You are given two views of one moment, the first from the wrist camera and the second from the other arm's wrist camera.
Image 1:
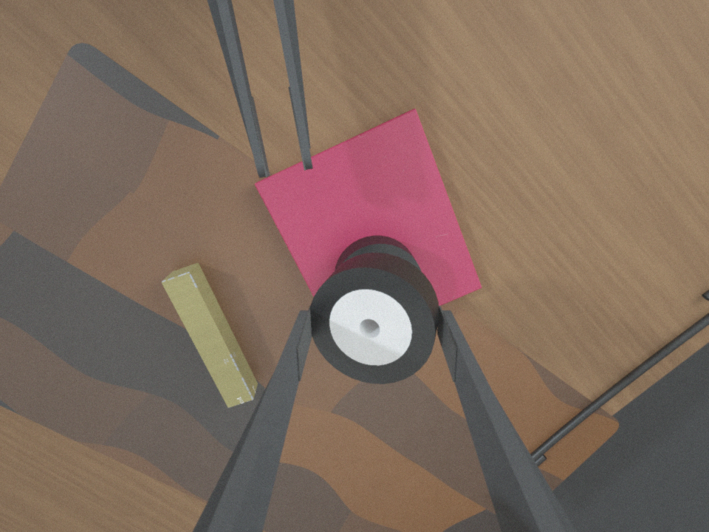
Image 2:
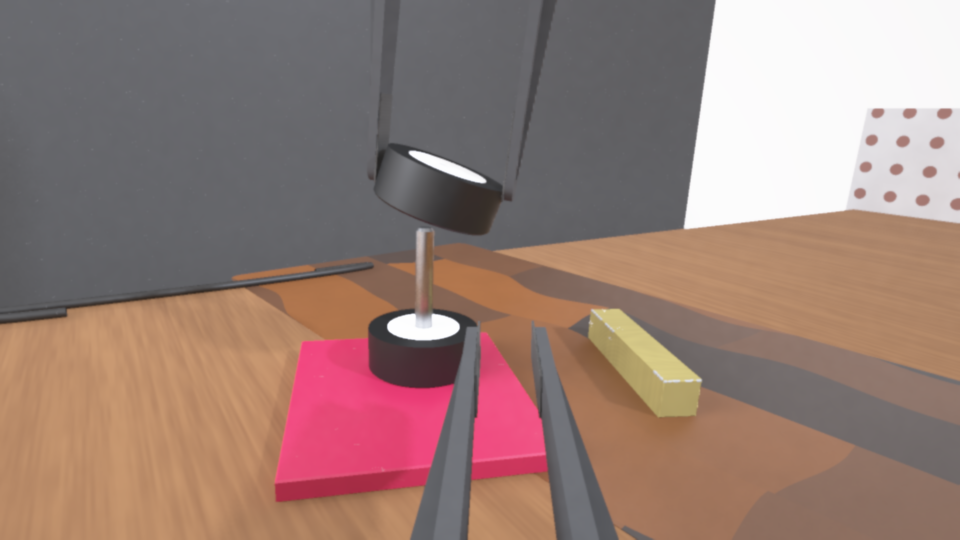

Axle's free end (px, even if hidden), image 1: (390, 323)
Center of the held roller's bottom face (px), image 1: (380, 307)
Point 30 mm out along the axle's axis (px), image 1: (402, 361)
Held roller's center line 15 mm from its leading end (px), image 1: (371, 325)
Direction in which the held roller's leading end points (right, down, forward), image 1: [0.27, -0.33, 0.91]
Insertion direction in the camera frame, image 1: [-0.06, -0.32, 0.95]
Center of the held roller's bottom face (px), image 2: (432, 210)
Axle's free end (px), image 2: (425, 227)
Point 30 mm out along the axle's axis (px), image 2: (426, 150)
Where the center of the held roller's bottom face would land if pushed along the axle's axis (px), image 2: (431, 233)
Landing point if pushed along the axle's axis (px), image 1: (377, 298)
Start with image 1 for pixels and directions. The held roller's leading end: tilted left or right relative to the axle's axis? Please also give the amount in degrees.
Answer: Right, 18°
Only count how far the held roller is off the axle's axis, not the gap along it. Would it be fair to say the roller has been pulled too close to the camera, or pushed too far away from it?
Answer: pulled
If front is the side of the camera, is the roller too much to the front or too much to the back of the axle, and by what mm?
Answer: Too much to the front, 12.5 mm.
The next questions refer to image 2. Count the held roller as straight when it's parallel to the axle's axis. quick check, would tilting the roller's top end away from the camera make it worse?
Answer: no
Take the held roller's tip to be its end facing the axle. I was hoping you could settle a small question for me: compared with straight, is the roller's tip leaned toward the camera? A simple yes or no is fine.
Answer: No
